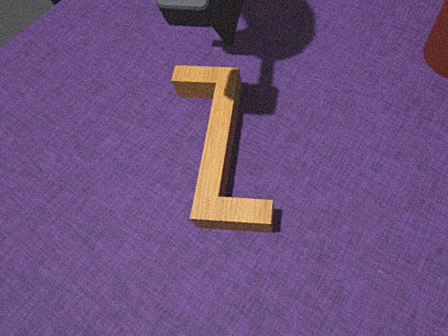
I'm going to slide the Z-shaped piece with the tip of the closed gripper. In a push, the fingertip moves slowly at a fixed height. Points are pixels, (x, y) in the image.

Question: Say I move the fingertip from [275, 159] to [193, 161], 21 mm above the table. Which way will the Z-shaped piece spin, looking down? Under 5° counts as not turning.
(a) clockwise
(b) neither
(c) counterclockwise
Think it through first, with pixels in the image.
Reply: In the image, it goes mostly left.
The center of mass is at [219, 141].
The push's line passes below the center of mass.
Pushing left, below the center of mass, turns it clockwise.
Answer: a
